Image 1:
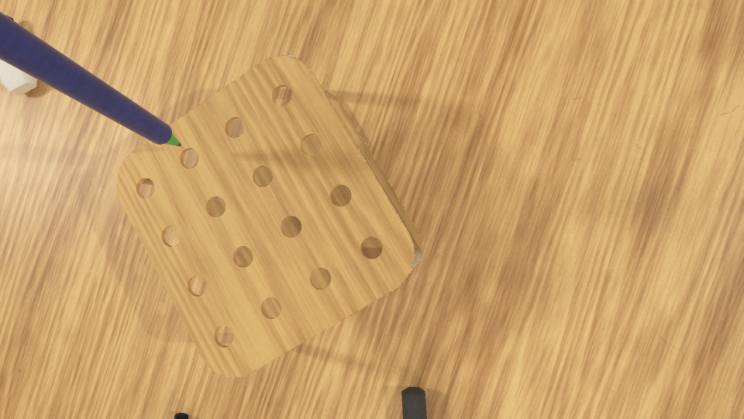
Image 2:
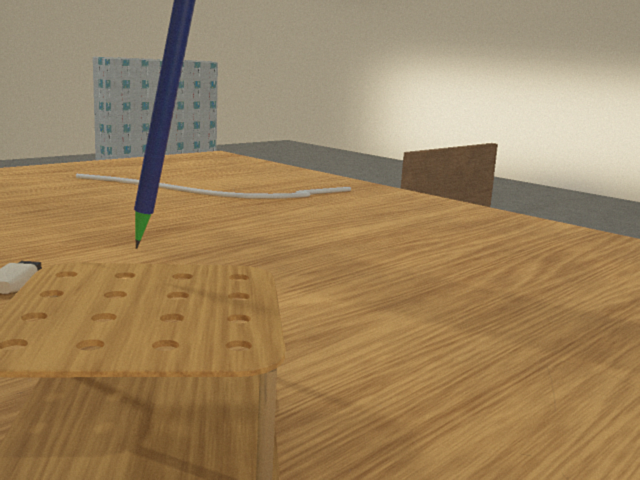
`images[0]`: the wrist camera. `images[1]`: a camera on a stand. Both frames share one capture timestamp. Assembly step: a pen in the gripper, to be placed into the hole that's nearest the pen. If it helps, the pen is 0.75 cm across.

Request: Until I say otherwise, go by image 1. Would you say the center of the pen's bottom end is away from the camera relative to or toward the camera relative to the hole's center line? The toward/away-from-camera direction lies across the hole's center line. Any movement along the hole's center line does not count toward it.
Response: Toward
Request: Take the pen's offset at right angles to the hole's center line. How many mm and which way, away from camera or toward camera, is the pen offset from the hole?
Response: 2 mm toward the camera.
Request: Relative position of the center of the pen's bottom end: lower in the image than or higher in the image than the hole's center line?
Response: Higher
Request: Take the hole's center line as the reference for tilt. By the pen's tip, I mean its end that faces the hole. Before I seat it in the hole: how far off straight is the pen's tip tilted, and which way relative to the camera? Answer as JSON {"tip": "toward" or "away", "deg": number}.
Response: {"tip": "away", "deg": 8}
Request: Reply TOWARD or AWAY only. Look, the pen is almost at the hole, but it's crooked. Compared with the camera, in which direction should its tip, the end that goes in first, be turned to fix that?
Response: TOWARD
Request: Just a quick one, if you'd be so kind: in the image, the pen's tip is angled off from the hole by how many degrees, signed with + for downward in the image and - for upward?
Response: +7°
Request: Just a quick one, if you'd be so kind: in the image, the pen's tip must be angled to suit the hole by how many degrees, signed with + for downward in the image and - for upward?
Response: -7°
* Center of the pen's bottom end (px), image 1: (180, 145)
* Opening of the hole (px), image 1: (189, 158)
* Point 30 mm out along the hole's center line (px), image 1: (134, 145)
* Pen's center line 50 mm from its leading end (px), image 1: (94, 93)
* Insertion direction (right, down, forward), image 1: [0.17, 0.03, 0.98]
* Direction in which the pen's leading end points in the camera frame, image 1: [0.00, 0.12, 0.99]
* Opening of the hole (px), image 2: (125, 275)
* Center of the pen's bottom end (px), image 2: (136, 248)
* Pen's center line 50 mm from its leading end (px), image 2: (161, 120)
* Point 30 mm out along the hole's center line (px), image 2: (123, 198)
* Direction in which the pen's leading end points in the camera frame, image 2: [-0.25, 0.94, 0.24]
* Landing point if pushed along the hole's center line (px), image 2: (136, 274)
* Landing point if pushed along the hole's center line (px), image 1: (196, 150)
